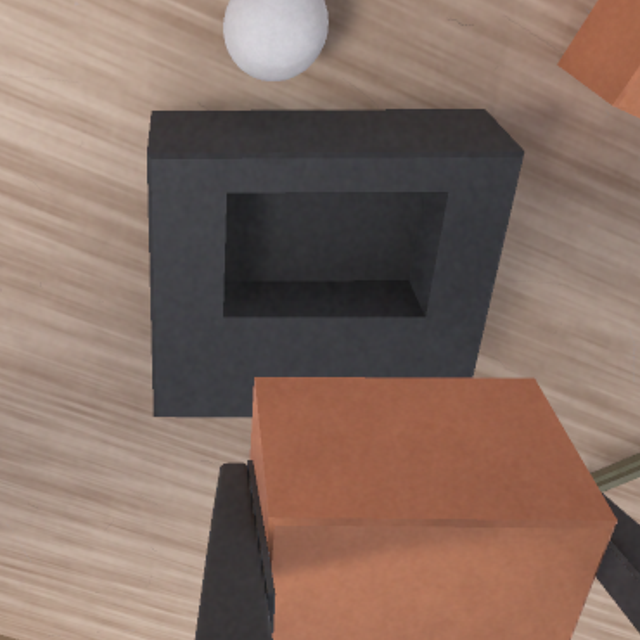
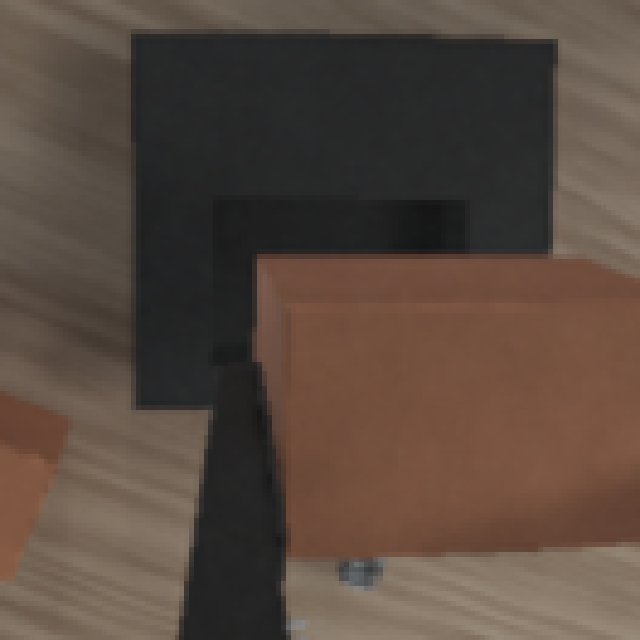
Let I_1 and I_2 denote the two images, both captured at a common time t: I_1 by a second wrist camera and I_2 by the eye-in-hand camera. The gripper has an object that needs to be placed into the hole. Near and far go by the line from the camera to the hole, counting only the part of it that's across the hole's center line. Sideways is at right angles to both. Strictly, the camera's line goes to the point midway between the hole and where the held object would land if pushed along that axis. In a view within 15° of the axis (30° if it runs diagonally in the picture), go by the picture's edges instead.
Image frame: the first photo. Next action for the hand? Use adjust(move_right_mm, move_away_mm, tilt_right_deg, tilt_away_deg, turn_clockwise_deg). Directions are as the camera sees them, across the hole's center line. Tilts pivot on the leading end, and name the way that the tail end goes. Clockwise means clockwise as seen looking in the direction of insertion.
adjust(0.9, -1.1, 0, 0, 0)
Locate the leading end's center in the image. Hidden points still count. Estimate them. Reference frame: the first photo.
(381, 442)
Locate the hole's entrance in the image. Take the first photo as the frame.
(330, 257)
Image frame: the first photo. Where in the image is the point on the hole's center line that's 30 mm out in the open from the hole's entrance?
(347, 313)
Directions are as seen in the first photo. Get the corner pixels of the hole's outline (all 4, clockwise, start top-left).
(226, 192), (448, 191), (425, 317), (223, 317)
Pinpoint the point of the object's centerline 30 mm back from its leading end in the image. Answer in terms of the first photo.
(414, 554)
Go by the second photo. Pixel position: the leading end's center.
(421, 360)
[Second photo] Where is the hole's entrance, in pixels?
(341, 283)
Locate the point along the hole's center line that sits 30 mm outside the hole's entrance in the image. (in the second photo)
(364, 309)
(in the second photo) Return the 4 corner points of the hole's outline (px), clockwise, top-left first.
(212, 198), (468, 199), (462, 365), (211, 367)
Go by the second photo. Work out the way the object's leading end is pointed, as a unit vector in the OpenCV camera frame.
[0.01, -0.15, 0.99]
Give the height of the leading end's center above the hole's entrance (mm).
78.1 mm
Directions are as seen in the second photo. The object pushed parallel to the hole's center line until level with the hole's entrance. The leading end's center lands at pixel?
(343, 277)
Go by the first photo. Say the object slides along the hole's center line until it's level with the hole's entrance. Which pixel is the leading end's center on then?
(328, 262)
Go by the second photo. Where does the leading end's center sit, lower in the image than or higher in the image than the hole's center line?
Higher
